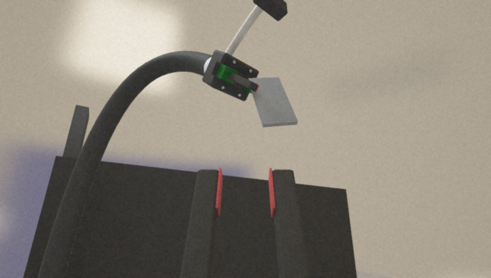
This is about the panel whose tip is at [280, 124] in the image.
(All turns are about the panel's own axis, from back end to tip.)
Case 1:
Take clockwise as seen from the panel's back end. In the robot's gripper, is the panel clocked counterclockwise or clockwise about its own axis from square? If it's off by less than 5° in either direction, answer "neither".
Clockwise
